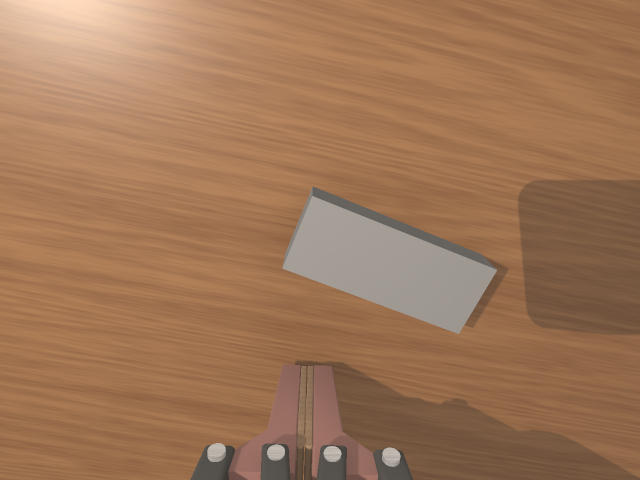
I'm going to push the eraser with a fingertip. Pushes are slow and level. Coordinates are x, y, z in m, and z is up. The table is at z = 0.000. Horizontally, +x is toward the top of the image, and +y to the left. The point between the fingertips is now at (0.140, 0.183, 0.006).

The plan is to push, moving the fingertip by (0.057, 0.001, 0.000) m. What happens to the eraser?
It slides, and turns clockwise by about 30° (seen from above).
